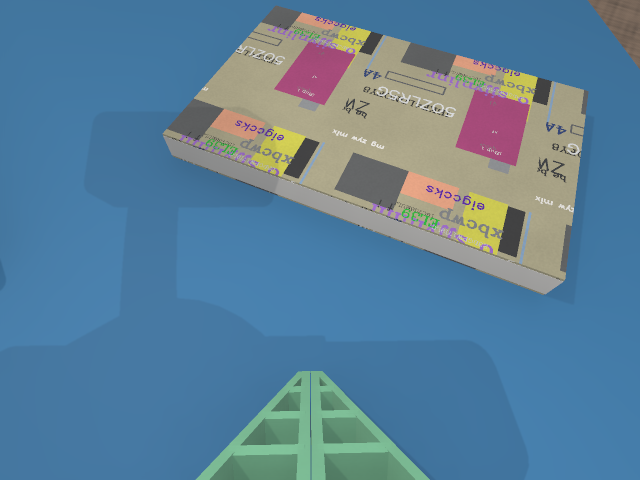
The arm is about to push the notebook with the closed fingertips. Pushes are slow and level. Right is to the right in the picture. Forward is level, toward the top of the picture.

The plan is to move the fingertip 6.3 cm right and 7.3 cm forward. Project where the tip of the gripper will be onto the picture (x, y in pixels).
(484, 172)

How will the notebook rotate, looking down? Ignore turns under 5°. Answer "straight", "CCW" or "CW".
CCW
